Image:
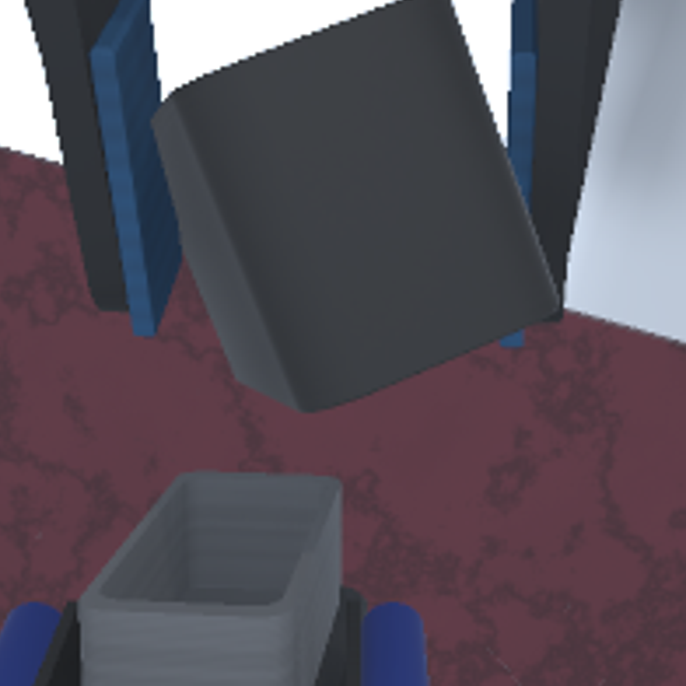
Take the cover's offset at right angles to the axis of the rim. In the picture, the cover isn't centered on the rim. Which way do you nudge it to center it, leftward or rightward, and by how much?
Leftward, 16.0 mm
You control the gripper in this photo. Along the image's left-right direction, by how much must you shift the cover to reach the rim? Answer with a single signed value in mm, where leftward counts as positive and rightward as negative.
+16.0 mm
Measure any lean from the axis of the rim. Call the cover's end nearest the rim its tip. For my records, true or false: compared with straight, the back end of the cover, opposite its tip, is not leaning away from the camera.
False
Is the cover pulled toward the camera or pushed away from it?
pushed
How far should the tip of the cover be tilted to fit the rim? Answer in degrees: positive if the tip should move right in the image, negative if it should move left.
-22°
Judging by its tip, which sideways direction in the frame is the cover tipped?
Right
